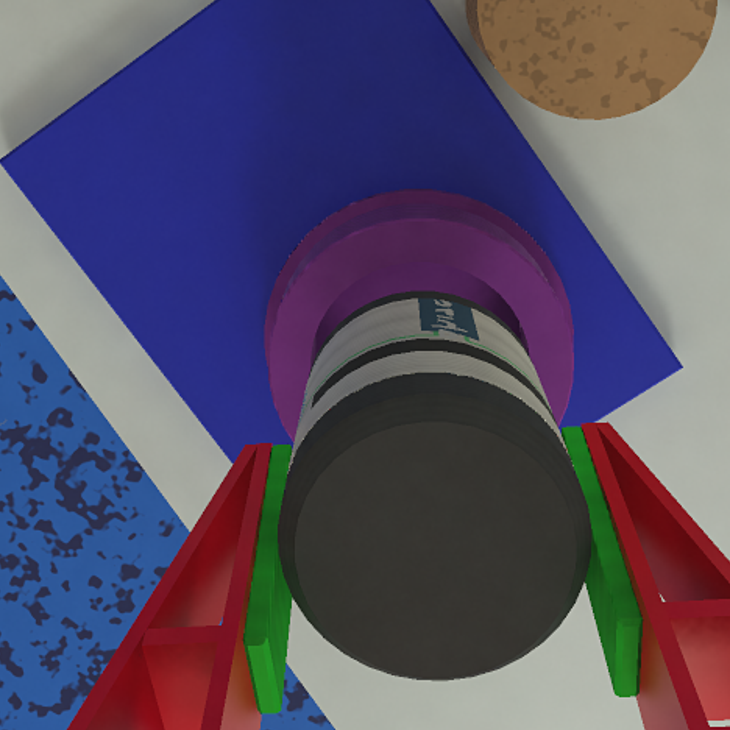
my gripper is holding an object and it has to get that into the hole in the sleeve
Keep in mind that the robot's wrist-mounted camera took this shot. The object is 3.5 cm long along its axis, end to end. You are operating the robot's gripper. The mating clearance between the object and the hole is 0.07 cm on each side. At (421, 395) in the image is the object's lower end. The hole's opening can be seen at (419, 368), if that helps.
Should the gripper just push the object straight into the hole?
Not yet. Shift the object 1 mm away from the camera. Then guide it straight in.
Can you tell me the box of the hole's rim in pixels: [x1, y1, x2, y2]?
[310, 262, 530, 469]
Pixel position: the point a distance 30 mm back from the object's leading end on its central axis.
(432, 521)
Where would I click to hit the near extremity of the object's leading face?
(414, 300)
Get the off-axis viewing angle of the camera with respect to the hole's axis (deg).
24°
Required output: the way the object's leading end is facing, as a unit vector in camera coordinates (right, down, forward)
[0.04, -0.15, 0.99]
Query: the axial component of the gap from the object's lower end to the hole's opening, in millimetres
11 mm
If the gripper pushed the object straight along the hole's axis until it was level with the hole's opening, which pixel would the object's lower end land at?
(419, 364)
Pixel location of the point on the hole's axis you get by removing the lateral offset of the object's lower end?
(422, 399)
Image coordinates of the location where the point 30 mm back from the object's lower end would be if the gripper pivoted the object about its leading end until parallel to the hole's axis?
(431, 521)
